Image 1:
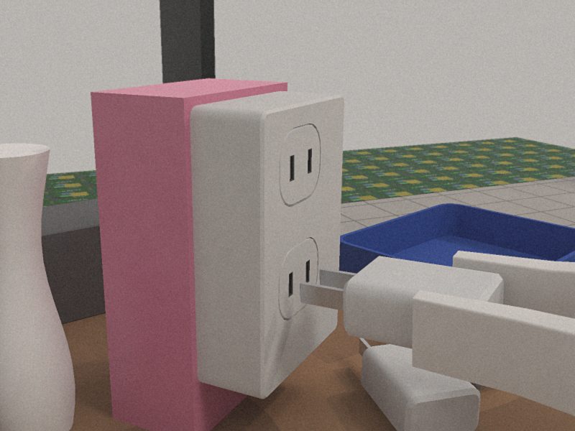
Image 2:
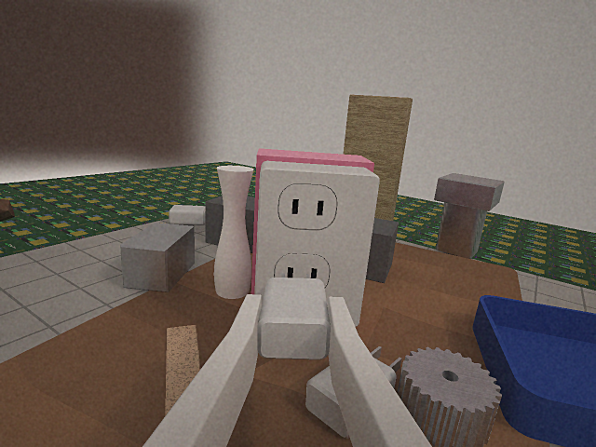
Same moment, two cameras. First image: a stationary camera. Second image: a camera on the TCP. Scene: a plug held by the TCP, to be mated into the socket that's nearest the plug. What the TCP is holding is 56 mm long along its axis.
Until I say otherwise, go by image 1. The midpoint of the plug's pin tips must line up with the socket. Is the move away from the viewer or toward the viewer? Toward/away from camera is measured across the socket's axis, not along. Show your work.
Image 1: tip at [310, 284], socket at [299, 277]
Image 2: tip at [295, 279], socket at [302, 274]
Let g be the gap along the axis, d the offset away from image 1's camera, and s the offset downward in image 1
s ≈ 1.4 mm
In image 1 it looks 3.8 mm out along the axis: 0.92 g + 0.4 d = 3.8
In image 2 it looks -3.7 mm across the axis (right is positive): 0.8 d - 0.6 s = -3.7
Solving: g = 5.7 mm, d = -3.6 mm
So: away
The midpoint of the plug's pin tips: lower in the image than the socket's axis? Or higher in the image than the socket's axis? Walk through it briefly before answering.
Tip at [310, 284], socket at [299, 277]
Gap along the axis ≈ 5.7 mm
Pushed straight in, it lands at [294, 281]
Its miss has a component of 4.5 px toward the bottom of the picture
Scale that way ≈ 3.14 px/mm
Offset = 4.5 / 3.14 = 1.4 mm
So: lower
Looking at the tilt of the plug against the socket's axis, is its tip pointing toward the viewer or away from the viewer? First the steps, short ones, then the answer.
Tip at [310, 284]
30 mm back along its center line: [400, 300]
If it were straight, that would be at [403, 301]
The difference has a component of 2.2 px toward the viewer
At about 0.87 px/mm, that's 2.2 / 0.87 = 2.5 mm
Its tail end leans asin(2.5 / 30) = 5° that way, so its tip points away from the viewer
So: away
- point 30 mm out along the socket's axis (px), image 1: [388, 294]
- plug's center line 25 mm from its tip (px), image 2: [294, 301]
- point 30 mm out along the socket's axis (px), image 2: [307, 303]
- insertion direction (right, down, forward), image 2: [-0.07, -0.31, 0.95]
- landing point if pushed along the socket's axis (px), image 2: [294, 274]
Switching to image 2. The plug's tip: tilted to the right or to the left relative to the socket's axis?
right
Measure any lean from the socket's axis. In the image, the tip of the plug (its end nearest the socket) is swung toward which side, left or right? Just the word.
right
